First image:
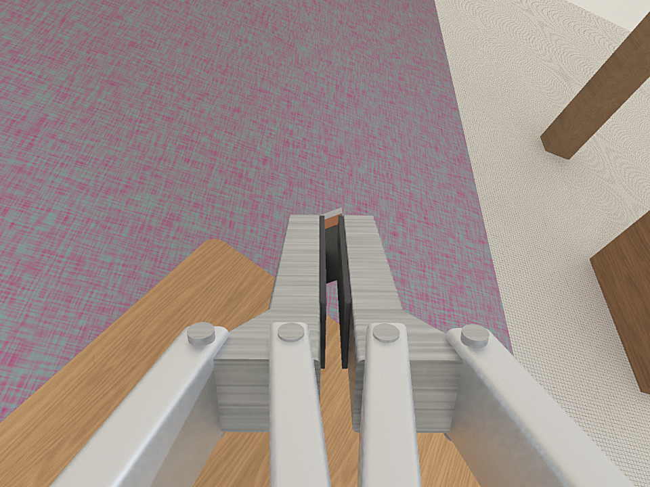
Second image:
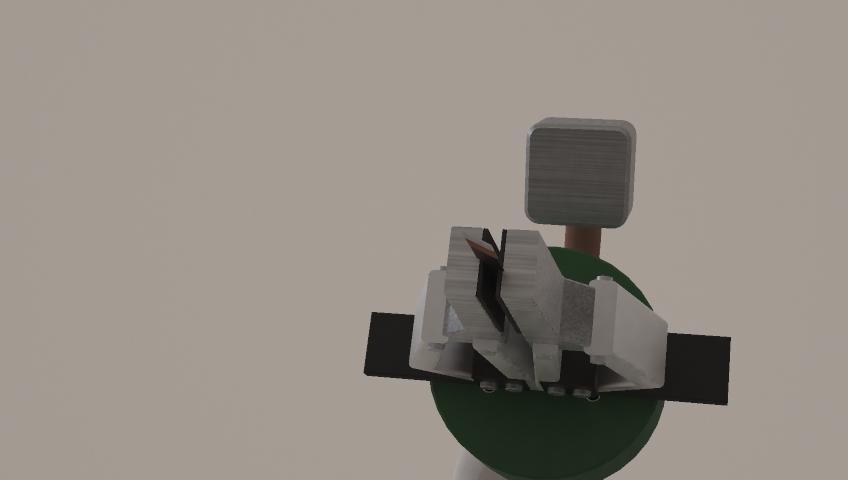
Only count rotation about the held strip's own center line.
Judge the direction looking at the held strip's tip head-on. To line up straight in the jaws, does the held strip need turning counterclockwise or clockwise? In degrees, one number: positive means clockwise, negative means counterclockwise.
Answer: -23
